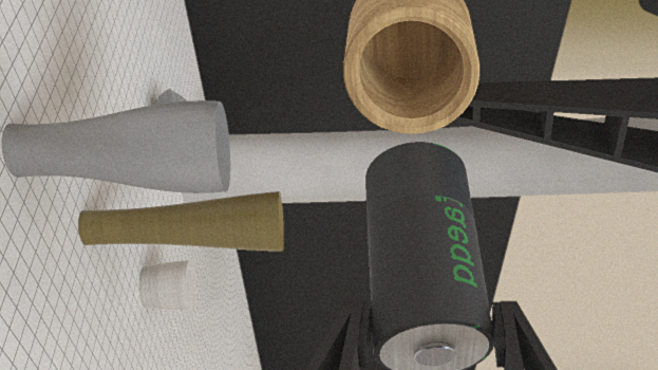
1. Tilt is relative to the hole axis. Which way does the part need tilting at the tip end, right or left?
Right

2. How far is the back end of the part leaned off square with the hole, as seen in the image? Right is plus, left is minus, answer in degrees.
3°

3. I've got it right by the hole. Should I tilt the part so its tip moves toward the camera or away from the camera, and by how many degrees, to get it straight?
Tip away from the camera, 12°

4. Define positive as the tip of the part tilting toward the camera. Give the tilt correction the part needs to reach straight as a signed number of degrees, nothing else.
-12

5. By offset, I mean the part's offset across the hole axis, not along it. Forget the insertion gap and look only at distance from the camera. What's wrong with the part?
Too far from the camera.
